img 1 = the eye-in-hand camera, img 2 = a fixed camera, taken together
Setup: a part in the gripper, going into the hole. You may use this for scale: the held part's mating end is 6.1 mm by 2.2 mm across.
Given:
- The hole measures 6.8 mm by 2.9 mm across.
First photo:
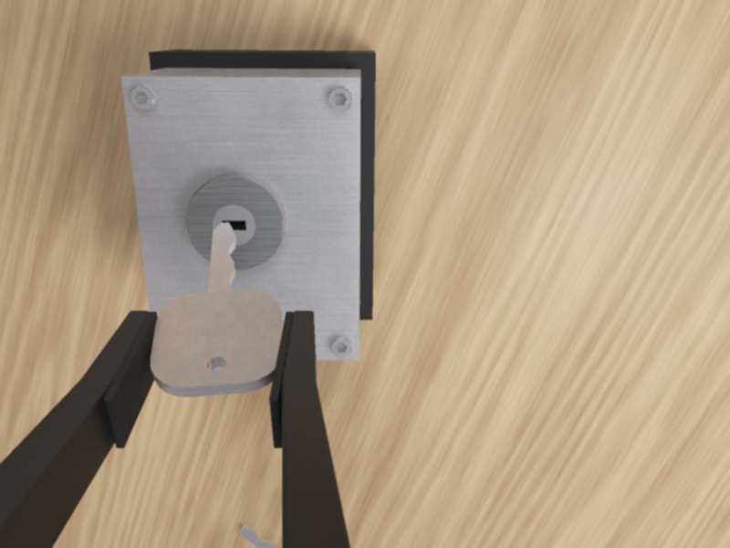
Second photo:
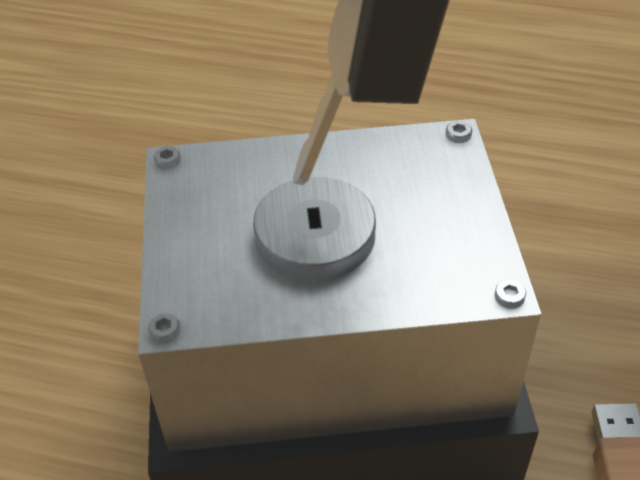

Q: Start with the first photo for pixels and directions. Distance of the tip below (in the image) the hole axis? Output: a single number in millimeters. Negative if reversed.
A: -3.3
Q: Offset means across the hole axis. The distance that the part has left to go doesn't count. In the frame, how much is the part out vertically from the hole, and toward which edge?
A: 3.3 mm, toward the top edge
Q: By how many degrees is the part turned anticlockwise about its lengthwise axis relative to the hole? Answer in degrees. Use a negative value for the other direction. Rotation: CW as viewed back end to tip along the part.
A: 0
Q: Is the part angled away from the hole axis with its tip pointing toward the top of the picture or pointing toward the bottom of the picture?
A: Up
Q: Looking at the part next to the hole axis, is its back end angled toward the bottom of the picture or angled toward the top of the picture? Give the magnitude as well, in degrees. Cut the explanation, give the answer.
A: Down, 21 degrees
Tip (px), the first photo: (225, 225)
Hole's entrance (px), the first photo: (234, 225)
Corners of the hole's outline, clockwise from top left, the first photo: (221, 220), (245, 220), (246, 230), (222, 230)
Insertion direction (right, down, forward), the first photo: [0.00, -0.35, 0.94]
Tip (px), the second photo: (297, 181)
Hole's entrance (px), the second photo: (314, 218)
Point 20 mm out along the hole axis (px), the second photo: (311, 153)
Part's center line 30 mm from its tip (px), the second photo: (344, 64)
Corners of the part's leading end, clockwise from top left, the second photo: (292, 178), (302, 180), (302, 185), (293, 183)
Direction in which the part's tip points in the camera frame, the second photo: [-0.33, 0.74, 0.58]
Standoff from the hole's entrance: 11.9 mm
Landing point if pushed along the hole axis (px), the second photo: (300, 219)
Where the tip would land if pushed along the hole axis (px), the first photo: (233, 214)
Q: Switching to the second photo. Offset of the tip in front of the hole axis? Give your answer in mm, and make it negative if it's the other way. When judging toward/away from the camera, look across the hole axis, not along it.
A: 0.0
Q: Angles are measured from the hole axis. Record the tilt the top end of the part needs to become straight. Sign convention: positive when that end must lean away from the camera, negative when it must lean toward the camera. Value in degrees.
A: -9°
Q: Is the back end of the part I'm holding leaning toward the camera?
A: No.
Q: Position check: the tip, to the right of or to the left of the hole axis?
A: Left
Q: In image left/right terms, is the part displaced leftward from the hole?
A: Yes
